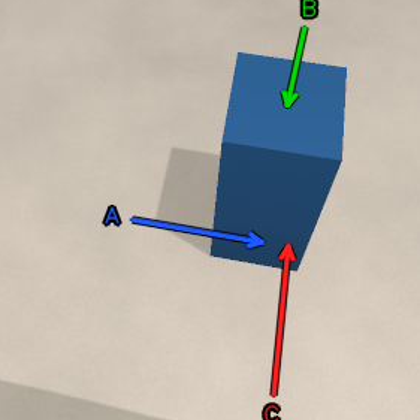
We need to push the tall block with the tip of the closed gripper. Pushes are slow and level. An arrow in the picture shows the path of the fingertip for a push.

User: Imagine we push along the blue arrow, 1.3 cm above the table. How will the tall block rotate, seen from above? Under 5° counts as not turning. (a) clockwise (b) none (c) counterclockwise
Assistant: c
